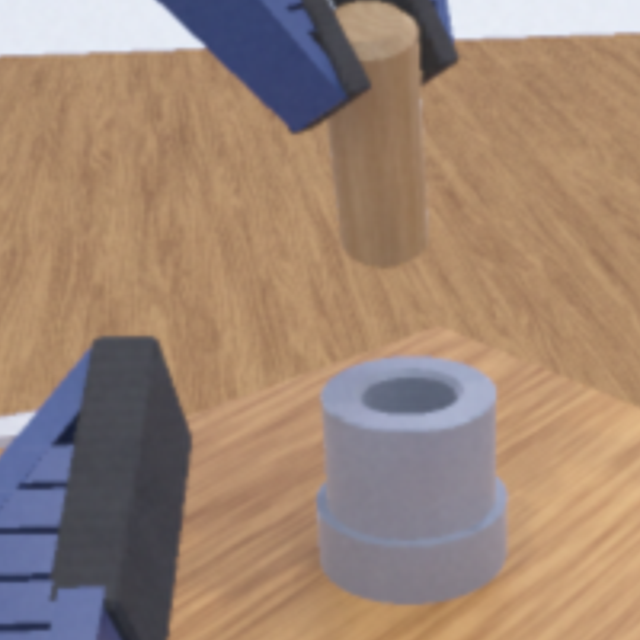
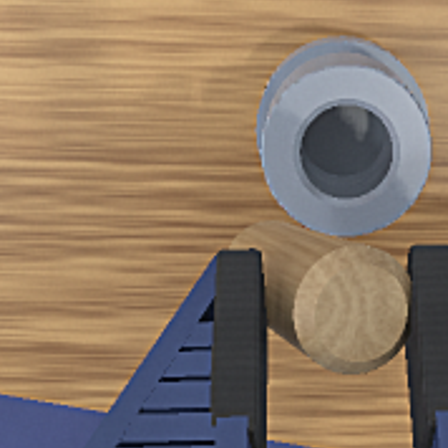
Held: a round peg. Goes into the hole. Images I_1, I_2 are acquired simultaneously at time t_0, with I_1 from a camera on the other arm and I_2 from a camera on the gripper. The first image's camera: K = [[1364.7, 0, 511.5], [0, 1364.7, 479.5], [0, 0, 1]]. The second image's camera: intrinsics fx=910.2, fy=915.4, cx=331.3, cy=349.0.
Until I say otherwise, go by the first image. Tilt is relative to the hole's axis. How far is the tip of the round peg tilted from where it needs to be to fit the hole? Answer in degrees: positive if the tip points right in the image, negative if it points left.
+2°
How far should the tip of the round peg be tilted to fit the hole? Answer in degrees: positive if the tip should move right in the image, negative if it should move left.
-2°
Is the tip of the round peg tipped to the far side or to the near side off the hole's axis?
Far side
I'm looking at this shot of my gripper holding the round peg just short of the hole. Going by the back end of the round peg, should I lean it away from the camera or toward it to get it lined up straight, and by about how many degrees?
Away from the camera, 20°
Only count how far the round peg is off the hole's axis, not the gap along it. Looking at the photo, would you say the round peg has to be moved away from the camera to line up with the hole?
No
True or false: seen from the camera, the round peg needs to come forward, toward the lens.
True
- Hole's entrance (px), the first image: x=408, y=390
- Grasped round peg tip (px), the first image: x=386, y=246
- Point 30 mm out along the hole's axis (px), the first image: x=404, y=223
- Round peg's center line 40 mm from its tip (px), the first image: x=368, y=45
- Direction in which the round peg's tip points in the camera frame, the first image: [0.00, 0.66, 0.75]
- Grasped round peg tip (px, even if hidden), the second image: x=268, y=268
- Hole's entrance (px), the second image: x=346, y=154
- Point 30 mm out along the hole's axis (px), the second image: x=354, y=195
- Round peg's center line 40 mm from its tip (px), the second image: x=350, y=307
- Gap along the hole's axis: 19.2 mm
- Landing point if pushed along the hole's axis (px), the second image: x=272, y=234
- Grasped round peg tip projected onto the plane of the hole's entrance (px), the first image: x=389, y=346
